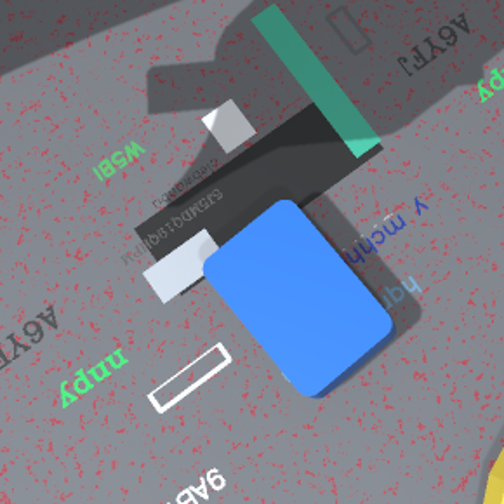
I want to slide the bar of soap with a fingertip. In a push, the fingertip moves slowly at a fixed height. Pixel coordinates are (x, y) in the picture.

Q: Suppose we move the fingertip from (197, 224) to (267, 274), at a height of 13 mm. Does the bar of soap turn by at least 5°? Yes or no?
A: No
